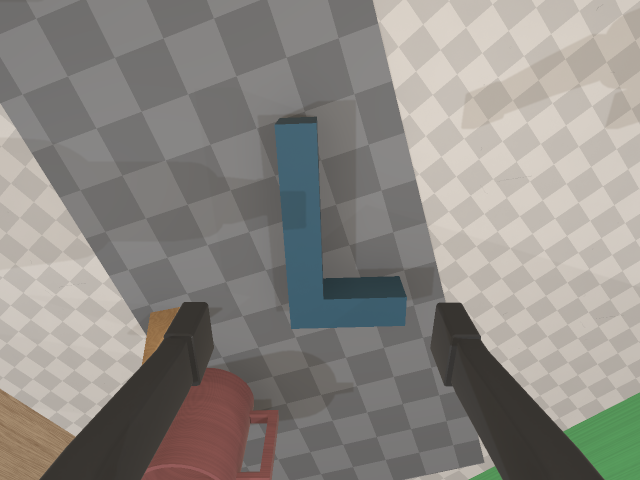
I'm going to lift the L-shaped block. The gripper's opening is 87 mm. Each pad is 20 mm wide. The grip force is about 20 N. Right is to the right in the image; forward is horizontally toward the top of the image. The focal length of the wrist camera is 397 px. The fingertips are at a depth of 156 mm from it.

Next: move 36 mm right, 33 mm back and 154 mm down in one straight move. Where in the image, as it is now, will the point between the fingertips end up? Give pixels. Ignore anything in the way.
(367, 241)

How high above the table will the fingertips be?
26 mm

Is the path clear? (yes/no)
no

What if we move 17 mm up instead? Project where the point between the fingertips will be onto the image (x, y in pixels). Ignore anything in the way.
(321, 355)

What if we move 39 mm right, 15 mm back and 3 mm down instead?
(415, 352)

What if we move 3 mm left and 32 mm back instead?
(314, 387)

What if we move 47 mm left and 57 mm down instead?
(231, 259)
